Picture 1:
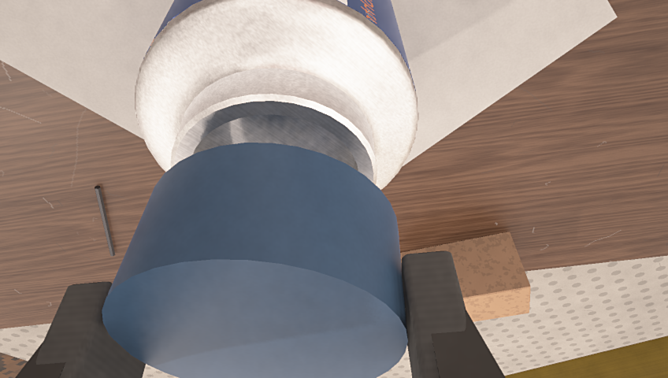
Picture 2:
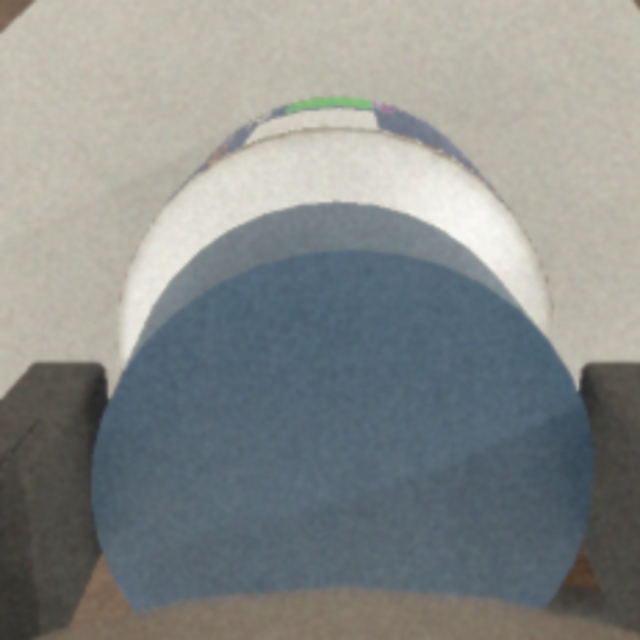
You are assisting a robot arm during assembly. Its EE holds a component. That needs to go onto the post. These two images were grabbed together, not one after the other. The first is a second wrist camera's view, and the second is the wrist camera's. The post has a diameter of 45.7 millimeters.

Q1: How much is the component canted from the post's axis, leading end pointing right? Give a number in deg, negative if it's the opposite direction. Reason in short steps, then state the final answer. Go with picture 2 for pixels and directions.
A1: Leading end at (335, 401)
20 mm back along its center line: (344, 476)
If it were straight, that would be at (333, 476)
The difference has a component of 11.3 px right
At about 9.42 px/mm, that's 11.3 / 9.42 = 1.2 mm
Its back end leans asin(1.2 / 20) = 3° that way, so its leading end points left
Answer: -3
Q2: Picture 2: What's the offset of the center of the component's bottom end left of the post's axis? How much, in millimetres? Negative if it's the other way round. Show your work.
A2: Leading end at (335, 401), post at (334, 393)
Gap along the axis ≈ 11.7 mm
Pushed straight on, it lands at (335, 367)
Its miss has a component of 0.2 px right
Scale that way ≈ 7.19 px/mm
Offset = 0.2 / 7.19 = 0.0 mm
Answer: 0.0
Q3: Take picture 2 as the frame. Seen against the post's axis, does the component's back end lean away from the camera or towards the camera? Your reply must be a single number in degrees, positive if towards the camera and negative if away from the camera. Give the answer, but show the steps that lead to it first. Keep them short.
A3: If it were straight, the component would be seen about 23° from end-on
It's seen about 23° from end-on
Its back end leans 23 - 23 = 0°
Answer: 0
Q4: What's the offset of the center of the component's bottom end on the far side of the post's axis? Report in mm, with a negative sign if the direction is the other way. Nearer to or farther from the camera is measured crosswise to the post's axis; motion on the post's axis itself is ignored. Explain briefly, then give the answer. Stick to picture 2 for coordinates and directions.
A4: Picture 2: leading end at (335, 401), post at (334, 393)
Picture 1: leading end at (275, 234), post at (275, 182)
Let g be the gap along the axis, d the offset away from picture 2's camera, and s the offset to the right in picture 2
s ≈ 0.0 mm
In picture 2 it looks 1.0 mm out along the axis: 0.39 g + 0.92 d = 1.0
In picture 1 it looks 10.9 mm out along the axis: 0.72 g - 0.68 d + 0.18 s = 10.9
Solving: g = 11.5 mm, d = -3.8 mm
Answer: -3.8
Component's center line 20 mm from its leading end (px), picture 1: (261, 322)
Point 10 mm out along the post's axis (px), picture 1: (272, 216)
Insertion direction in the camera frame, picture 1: [-0.03, -0.72, 0.69]
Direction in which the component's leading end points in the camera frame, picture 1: [0.03, -0.73, 0.69]
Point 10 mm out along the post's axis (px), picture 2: (334, 423)
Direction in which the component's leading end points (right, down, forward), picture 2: [-0.06, -0.28, 0.96]
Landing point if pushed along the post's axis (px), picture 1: (278, 194)
